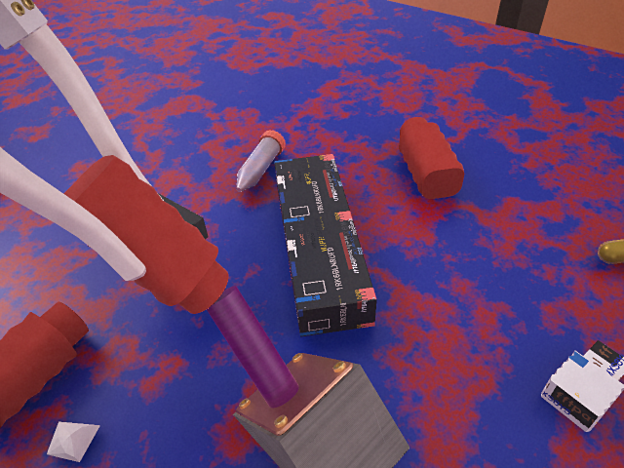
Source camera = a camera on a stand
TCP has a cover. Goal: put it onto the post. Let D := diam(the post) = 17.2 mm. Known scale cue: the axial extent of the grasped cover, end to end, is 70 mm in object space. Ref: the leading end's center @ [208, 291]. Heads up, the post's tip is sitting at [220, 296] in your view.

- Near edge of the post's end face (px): [222, 299]
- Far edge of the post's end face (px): [218, 293]
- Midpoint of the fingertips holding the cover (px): [151, 243]
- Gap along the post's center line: 6.3 mm
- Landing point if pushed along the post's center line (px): [215, 302]
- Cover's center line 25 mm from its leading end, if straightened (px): [177, 243]
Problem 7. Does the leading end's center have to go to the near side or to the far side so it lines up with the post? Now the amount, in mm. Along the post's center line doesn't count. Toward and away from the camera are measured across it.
Unclear from this view: somewhere between 1.0 mm to the near side and 11.0 mm to the far side. A closer look or another angle would help.
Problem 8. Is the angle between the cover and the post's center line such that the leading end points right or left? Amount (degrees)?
14.5° right
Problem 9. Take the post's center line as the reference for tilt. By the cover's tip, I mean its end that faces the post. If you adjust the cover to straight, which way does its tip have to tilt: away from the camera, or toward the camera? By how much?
Toward the camera, 19.1 degrees
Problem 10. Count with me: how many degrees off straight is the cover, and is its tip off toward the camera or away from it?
19.1 degrees, away from the camera.
